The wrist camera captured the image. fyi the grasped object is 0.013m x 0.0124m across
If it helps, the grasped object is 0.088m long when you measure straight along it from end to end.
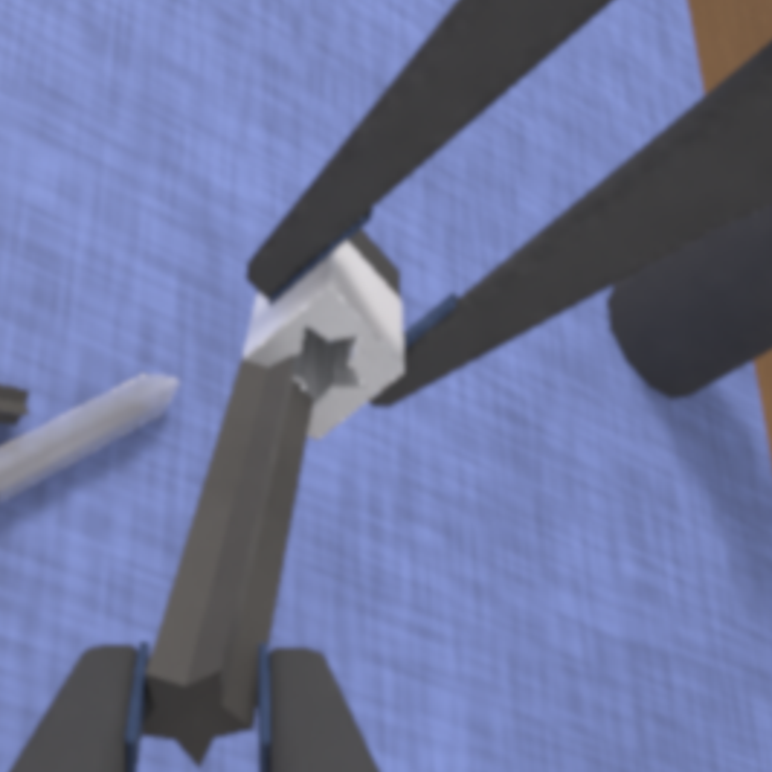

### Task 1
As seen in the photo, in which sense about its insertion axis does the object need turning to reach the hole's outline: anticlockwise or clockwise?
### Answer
clockwise
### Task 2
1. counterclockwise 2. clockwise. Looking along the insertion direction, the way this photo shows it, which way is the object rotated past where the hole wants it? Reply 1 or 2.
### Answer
1
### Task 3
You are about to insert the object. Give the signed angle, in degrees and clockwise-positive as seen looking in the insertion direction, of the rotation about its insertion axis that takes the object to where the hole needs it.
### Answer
+19°
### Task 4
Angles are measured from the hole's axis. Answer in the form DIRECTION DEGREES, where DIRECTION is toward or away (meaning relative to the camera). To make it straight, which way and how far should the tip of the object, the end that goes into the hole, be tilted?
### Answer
away 3
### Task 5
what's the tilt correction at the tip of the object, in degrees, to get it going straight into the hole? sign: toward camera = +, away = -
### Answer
-3°
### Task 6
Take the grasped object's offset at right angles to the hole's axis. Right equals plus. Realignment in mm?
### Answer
7.4 mm
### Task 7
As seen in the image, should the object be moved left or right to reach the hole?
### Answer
Right
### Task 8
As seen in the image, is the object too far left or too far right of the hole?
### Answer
Too far left
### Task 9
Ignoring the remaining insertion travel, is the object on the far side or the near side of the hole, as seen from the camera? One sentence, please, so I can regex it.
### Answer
It is on the far side.
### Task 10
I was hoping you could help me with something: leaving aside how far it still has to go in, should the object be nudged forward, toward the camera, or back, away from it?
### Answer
forward
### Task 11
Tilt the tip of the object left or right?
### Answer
Left
